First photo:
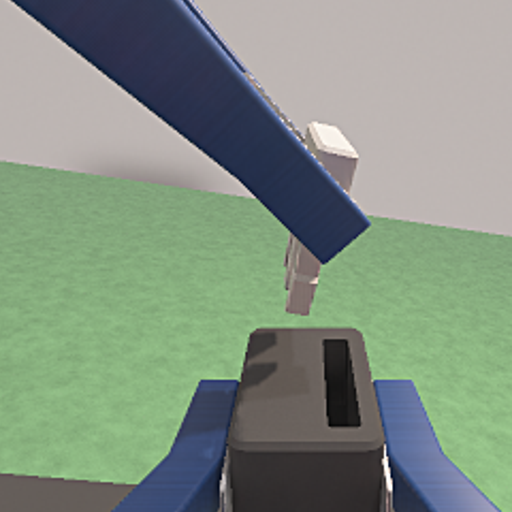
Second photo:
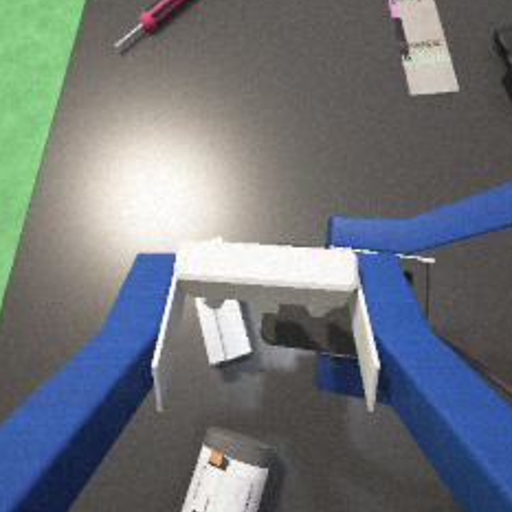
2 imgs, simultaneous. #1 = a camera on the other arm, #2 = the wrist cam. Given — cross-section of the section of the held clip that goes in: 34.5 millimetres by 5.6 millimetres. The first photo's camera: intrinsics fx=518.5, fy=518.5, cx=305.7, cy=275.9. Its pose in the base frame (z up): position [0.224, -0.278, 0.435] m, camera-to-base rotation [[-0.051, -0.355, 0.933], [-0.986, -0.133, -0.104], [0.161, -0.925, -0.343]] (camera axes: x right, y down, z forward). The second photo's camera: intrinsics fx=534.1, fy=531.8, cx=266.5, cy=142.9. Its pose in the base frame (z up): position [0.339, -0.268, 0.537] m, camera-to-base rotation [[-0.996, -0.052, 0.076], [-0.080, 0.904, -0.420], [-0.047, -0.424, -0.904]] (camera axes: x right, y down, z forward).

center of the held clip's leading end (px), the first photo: (294, 286)
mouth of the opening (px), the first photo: (339, 377)
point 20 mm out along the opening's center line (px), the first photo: (341, 295)
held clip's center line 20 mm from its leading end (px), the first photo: (312, 213)
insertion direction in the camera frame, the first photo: [0.00, 0.93, 0.37]
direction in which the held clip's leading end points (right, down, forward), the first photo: [-0.22, 0.90, 0.38]
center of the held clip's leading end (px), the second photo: (266, 302)
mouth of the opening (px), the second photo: (352, 276)
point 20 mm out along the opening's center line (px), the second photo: (360, 273)
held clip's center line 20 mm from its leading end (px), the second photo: (266, 285)
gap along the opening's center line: 11.9 mm
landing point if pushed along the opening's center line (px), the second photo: (267, 302)
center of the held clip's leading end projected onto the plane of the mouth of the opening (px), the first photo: (294, 327)
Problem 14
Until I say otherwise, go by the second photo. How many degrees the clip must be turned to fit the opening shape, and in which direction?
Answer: 3° clockwise
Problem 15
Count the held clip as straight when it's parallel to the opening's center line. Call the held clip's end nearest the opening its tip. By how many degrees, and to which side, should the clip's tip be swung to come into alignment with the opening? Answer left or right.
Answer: 3 degrees, right
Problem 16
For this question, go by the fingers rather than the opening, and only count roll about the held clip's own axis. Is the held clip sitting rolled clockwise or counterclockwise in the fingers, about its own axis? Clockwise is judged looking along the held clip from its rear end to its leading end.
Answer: clockwise
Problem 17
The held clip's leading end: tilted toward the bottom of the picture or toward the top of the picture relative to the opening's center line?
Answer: down
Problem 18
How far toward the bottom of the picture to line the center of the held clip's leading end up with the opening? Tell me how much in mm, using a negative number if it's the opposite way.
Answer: -7.4
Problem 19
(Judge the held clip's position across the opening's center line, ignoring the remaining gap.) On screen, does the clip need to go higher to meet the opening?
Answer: Yes
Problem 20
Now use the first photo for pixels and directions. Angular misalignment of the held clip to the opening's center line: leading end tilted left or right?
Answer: left
